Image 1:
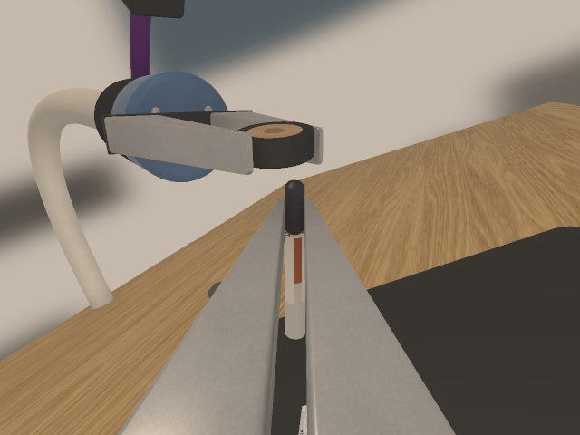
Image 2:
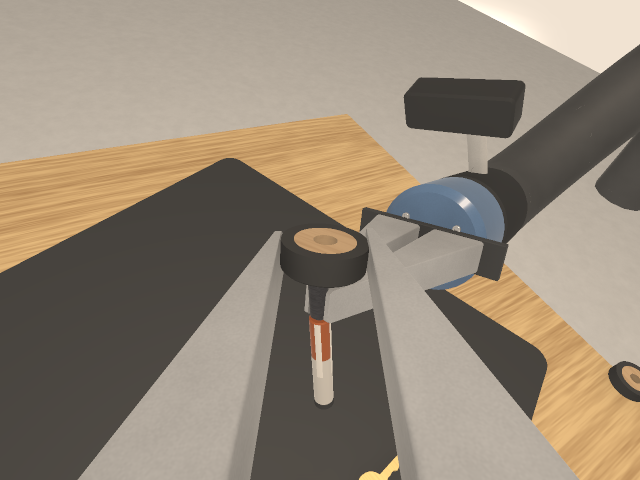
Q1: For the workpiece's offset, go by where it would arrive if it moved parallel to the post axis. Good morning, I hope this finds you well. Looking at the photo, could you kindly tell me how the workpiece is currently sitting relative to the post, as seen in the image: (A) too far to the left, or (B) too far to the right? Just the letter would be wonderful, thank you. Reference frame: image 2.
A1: B
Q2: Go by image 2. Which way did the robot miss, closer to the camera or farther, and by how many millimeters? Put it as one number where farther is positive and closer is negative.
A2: -9.4 mm
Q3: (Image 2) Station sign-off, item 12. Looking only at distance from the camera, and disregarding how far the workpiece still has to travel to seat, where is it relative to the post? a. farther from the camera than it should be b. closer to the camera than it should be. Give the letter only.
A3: b
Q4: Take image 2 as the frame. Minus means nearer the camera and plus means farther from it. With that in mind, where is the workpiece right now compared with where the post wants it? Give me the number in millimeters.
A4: -9.4 mm
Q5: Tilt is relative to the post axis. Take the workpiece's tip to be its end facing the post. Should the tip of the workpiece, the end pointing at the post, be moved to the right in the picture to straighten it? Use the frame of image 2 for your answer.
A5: Yes
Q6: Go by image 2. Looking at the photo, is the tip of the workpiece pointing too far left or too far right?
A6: It's pointing too far left.
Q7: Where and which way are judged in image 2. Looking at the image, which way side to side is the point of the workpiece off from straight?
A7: Left
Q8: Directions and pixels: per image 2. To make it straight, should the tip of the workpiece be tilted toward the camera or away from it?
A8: The tip should be tilted 5° away from the camera.
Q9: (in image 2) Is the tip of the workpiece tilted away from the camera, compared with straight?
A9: No
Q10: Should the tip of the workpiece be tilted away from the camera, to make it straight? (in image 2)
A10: Yes
